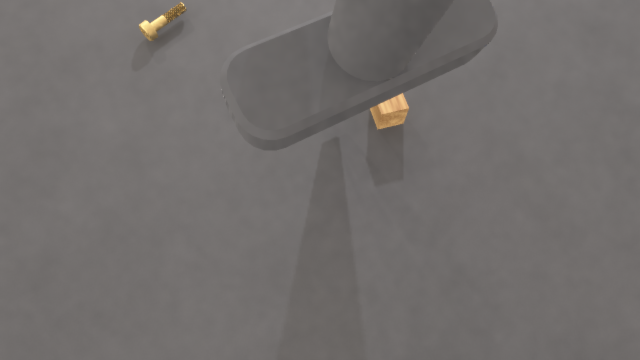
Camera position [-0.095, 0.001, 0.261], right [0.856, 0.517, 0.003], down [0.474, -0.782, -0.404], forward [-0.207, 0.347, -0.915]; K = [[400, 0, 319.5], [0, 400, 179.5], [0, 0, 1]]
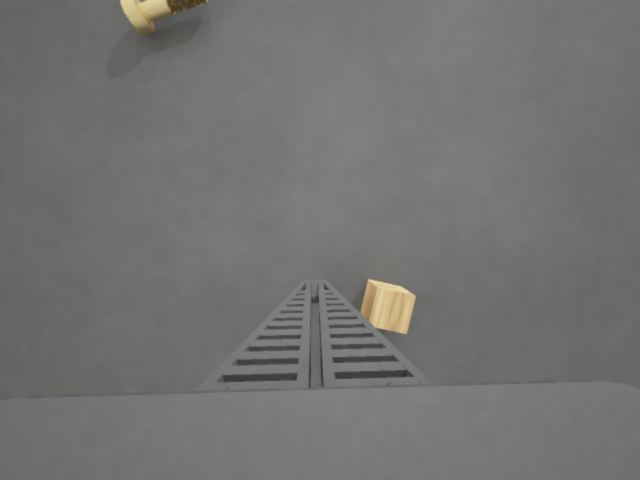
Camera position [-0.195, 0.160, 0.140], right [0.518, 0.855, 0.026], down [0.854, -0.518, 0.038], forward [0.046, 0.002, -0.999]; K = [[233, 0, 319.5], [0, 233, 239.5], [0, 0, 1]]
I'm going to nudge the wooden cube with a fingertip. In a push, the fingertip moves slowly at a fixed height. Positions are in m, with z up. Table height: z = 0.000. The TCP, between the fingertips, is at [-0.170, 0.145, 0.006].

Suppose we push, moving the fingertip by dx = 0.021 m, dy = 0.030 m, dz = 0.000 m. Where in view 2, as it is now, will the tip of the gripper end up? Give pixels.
[377, 286]

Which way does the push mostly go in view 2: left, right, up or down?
right

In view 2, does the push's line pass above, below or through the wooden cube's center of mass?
Above it

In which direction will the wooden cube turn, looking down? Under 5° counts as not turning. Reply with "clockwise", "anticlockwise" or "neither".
clockwise
